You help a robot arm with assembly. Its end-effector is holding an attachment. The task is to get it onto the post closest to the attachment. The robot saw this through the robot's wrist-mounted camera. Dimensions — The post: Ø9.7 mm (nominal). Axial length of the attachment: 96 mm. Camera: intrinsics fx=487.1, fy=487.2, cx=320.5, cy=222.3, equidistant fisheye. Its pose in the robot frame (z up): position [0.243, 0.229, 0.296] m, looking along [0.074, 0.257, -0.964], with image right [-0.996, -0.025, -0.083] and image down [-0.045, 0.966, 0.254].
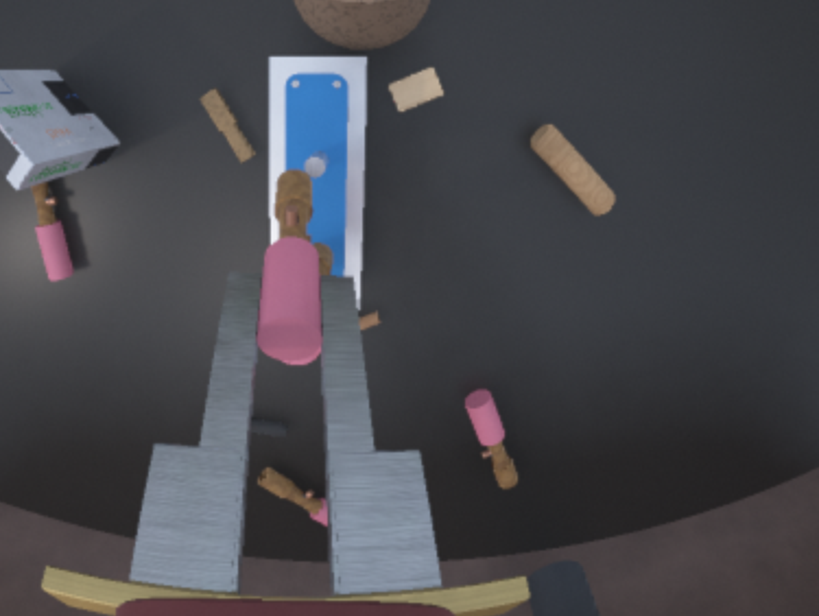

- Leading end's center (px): (294, 184)
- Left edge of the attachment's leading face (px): (276, 185)
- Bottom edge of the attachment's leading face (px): (294, 199)
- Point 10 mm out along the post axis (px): (312, 170)
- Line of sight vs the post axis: 9.9°
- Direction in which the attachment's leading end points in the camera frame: [-0.03, -0.56, 0.83]
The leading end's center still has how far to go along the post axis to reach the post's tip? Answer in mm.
Can't tell exactly when looking along the axis: about 0 to 10 mm. A side view would settle it.
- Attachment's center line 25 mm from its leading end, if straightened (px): (286, 195)
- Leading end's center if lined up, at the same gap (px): (313, 168)
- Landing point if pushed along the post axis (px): (295, 182)
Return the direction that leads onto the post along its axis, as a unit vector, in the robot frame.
[0.00, 0.00, -1.00]
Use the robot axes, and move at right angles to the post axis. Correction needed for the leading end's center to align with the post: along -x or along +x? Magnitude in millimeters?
8.8 mm -x
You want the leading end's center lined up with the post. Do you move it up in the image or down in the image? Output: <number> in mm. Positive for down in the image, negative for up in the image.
-7.4
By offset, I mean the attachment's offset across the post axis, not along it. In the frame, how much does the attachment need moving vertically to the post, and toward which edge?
7.4 mm, toward the top edge
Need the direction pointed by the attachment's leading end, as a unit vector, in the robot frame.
[0.11, -0.32, -0.94]
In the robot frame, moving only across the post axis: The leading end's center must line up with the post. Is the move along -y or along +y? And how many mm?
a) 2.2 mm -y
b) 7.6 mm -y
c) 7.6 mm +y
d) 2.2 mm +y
b
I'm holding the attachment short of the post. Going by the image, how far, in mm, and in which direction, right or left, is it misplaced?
9.0 mm, left
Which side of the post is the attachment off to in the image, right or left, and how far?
Left, 9.0 mm
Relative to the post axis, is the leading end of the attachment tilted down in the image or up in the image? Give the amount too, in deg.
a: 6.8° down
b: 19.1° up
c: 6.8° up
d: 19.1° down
b
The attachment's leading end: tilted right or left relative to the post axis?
Left
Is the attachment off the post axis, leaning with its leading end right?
No
